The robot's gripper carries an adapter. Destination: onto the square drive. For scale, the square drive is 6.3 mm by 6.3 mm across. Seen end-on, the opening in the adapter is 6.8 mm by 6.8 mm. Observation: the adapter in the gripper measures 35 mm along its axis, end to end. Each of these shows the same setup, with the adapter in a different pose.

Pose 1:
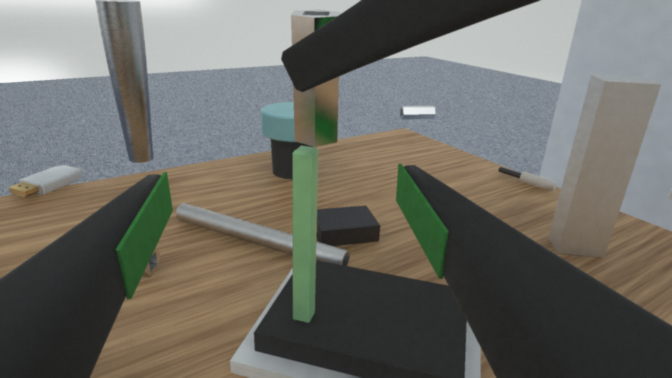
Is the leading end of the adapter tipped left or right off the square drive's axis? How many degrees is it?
1 degree right
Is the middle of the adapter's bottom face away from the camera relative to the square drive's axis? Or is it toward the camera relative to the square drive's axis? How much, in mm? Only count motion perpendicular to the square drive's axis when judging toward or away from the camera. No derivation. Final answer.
1.1 mm toward
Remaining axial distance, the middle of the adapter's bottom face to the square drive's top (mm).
3.9 mm

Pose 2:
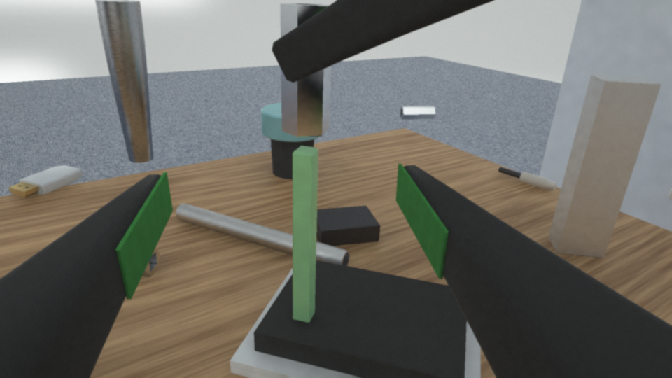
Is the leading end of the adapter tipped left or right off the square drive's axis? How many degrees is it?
0 degrees
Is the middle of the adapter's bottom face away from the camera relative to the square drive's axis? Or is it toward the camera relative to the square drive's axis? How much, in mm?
0.0 mm
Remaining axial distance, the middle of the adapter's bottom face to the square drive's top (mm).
5.7 mm

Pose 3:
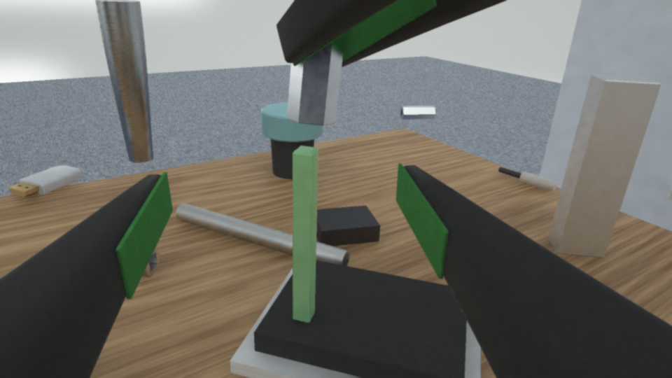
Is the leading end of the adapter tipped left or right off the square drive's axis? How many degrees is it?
5 degrees left
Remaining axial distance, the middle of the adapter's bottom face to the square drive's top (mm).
8.6 mm

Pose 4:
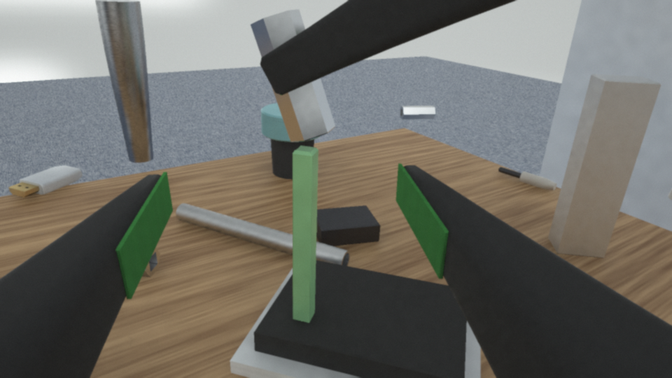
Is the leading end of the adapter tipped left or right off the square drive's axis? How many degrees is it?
19 degrees right
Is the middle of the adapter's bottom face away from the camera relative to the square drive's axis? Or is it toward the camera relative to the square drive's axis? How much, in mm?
1.2 mm away
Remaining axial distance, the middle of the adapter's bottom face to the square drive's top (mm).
4.1 mm

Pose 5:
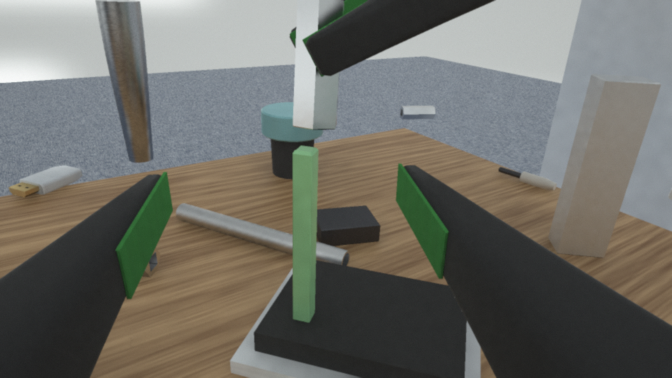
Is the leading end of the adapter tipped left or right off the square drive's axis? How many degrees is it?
2 degrees left
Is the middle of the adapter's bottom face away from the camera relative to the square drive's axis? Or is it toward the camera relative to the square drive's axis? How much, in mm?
0.5 mm away
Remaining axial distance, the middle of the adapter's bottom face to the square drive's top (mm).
6.9 mm
